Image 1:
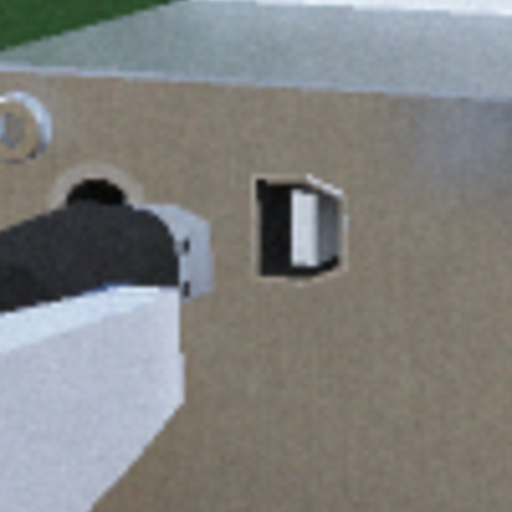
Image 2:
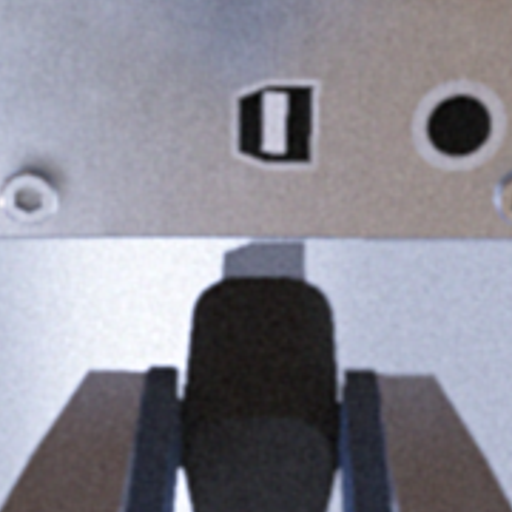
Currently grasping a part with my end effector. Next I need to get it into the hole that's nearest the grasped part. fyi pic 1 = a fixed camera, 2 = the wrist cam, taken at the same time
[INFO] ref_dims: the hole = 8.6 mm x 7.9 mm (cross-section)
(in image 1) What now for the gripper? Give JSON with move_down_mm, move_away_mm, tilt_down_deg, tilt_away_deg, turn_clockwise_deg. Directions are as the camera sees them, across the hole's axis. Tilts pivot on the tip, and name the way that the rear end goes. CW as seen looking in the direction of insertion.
{"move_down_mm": 2.4, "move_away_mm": 3.4, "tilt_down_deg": -1, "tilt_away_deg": 2, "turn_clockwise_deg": 0}
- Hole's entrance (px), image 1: (299, 230)
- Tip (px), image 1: (170, 253)
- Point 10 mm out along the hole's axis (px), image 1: (253, 249)
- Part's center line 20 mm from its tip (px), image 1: (70, 297)
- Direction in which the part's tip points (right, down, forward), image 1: [0.25, -0.24, 0.94]
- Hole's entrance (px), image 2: (274, 125)
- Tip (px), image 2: (262, 280)
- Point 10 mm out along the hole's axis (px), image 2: (278, 158)
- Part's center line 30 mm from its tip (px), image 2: (260, 450)
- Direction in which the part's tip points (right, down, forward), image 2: [0.01, -0.49, 0.87]
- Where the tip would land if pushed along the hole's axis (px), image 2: (254, 156)
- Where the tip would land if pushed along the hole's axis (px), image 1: (320, 192)
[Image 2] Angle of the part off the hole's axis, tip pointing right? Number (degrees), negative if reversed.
+2
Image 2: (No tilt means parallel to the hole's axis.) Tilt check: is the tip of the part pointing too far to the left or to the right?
right
